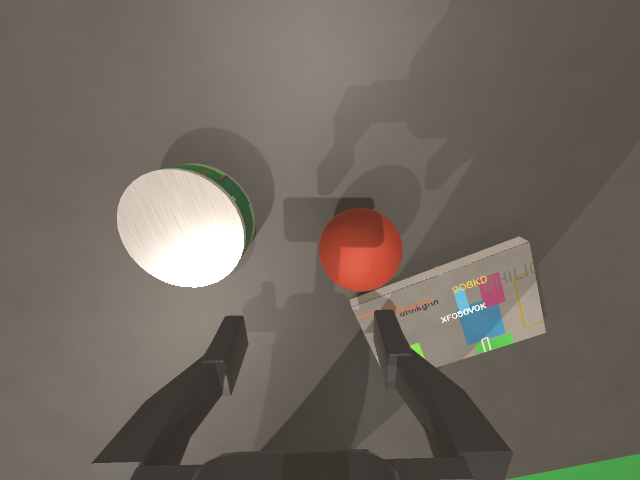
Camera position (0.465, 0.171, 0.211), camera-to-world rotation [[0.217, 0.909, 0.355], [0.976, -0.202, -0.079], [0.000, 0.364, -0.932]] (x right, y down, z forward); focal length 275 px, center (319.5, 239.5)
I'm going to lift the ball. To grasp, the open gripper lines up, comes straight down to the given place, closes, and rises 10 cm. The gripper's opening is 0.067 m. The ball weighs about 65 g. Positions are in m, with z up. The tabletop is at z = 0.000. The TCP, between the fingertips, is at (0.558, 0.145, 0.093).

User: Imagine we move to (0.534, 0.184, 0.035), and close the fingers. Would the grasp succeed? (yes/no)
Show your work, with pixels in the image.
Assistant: Open fingertips: (311, 236) and (410, 231)
Their height above the table: 0.035 m
Way in: clear.
The fingers overlap it by 0.023 m from their tips.
Width at the pads: 0.055 m
Once gripped, the pads press on it about 15° from head-on.
Weight: about 65 g
Center of mass: (359, 249), 0.014 m horizontally from the middle of where it's gripped
The pads can hold that.
Answer: yes
